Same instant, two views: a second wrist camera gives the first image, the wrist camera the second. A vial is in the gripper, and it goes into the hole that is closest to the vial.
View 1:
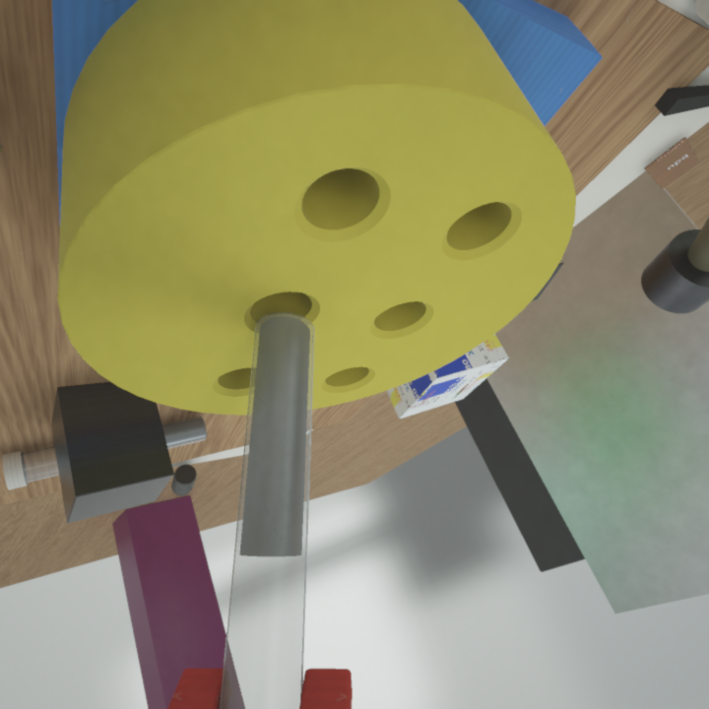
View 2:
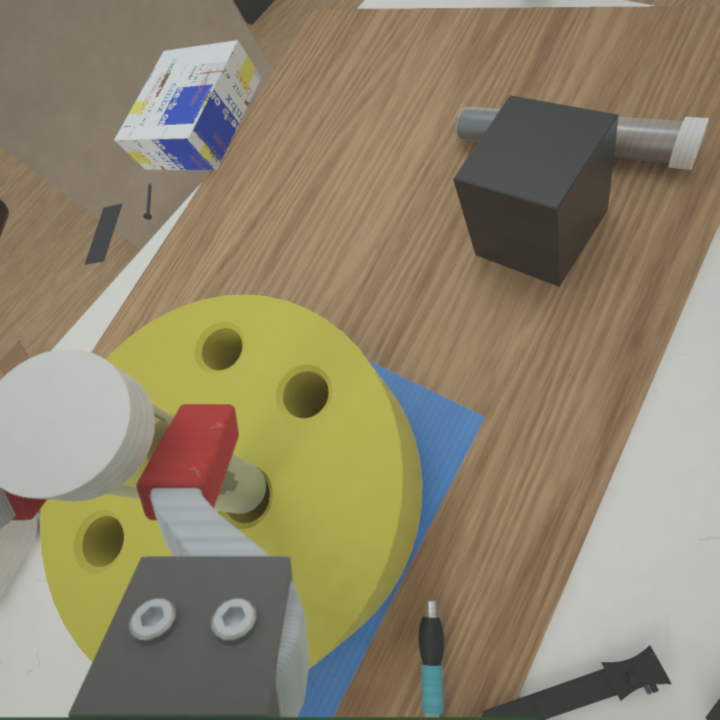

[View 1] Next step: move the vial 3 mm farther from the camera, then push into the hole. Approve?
Not yet. That move goes the wrong way. Swing the vial's rear end 13.9° right and 2.0° closer to the camera, pivoting on its tip. Shift the vial 3 mm closer to the camera. Then slide it straight in.
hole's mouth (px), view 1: (282, 315)
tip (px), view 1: (285, 325)
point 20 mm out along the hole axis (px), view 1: (296, 375)
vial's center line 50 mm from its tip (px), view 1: (274, 502)
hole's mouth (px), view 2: (243, 496)
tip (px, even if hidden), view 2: (242, 488)
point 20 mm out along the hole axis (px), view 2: (214, 493)
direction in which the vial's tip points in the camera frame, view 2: [0.00, 0.33, 0.94]
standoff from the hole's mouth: 2 mm
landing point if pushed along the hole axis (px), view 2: (244, 488)
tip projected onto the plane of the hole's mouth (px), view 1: (284, 319)
